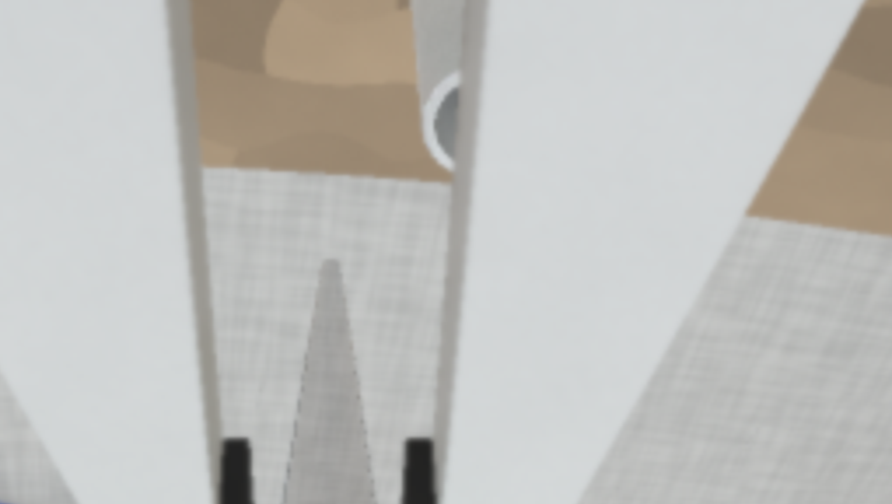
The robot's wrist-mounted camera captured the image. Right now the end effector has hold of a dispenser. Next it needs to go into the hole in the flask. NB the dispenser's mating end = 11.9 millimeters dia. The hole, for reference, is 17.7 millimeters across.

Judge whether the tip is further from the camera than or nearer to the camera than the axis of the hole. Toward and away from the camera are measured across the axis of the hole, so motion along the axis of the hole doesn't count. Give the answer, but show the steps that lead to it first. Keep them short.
Tip at (331,266), hole at (497,124)
Gap along the axis ≈ 32.3 mm
Pushed straight in, it lands at (330,114)
Its miss has a component of 21.6 px nearer to the camera
Scale that way ≈ 5.83 px/mm
Offset = 21.6 / 5.83 = 3.7 mm
Answer: nearer
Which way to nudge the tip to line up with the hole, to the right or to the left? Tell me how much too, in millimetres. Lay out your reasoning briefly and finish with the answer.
Tip at (331,266), hole at (497,124)
Gap along the axis ≈ 32.3 mm
Pushed straight in, it lands at (330,114)
Its miss has a component of 166.0 px to the left
Scale that way ≈ 7.29 px/mm
Offset = 166.0 / 7.29 = 22.8 mm
Answer: right, 22.8 mm
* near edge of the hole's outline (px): (496,72)
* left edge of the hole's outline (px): (434,128)
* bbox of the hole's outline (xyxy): [434, 72, 561, 174]
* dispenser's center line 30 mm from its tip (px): (329,450)
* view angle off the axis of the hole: 36°
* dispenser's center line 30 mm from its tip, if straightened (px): (331,449)
